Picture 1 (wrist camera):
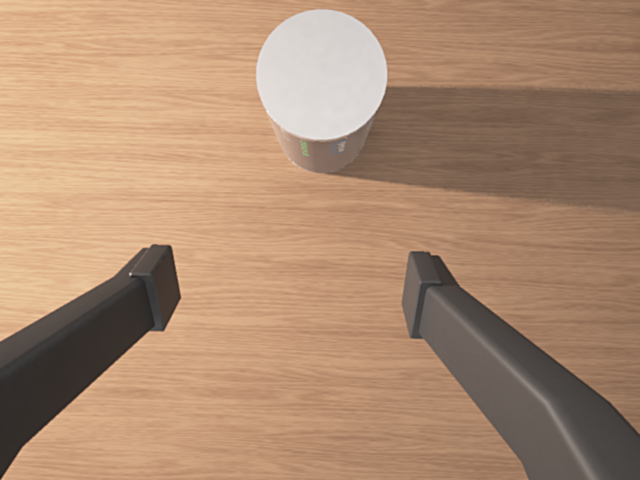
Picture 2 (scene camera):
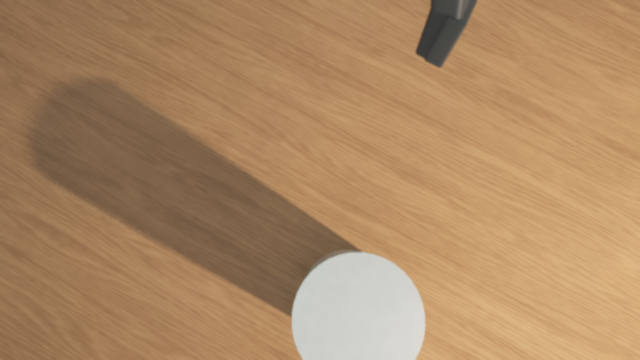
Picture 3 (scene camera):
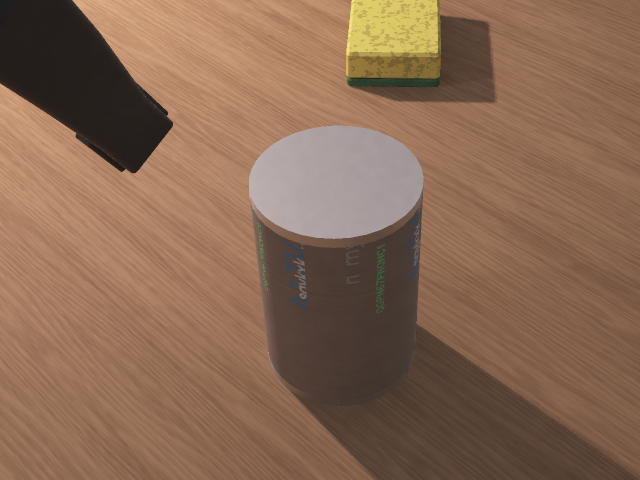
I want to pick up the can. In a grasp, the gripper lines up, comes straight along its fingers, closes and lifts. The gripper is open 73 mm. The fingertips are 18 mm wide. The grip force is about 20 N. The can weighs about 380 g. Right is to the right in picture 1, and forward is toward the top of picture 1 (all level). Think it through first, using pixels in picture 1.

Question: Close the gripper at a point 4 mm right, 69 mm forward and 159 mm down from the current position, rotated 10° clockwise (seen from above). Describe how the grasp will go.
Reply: Open fingertips: [264, 151] and [364, 171]
Their height above the table: 49 mm
Way in: clear.
The fingers overlap it by 15 mm from their tips.
They meet a corner or a slope.
That's too steep for friction to hold.
Answer: It slips out as the fingers close.
